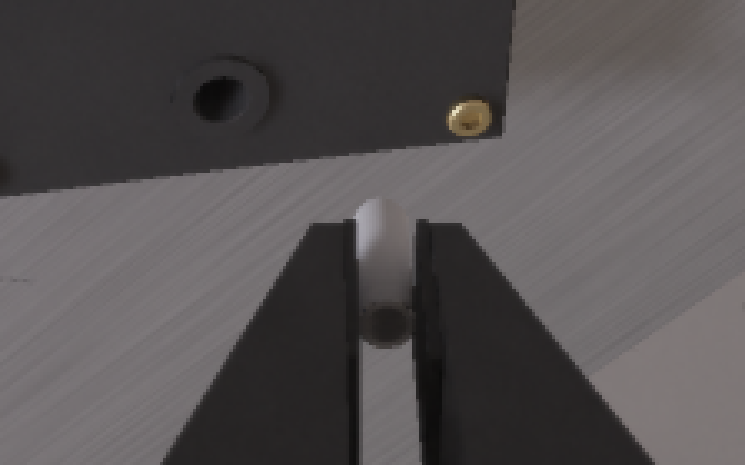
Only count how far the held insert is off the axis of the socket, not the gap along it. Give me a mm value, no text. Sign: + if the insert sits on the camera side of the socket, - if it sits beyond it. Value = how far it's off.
-10.1
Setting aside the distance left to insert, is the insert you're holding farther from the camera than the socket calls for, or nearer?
Farther
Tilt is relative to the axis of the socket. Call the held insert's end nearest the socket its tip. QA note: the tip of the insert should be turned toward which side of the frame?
Left
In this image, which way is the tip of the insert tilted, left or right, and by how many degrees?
Right, 8.1 degrees
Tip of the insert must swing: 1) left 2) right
1
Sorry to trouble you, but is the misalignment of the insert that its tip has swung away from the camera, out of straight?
Yes
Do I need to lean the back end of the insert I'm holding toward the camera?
No.
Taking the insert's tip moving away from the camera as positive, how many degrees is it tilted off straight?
15.5°
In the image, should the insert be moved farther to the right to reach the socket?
No
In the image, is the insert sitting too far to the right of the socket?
Yes
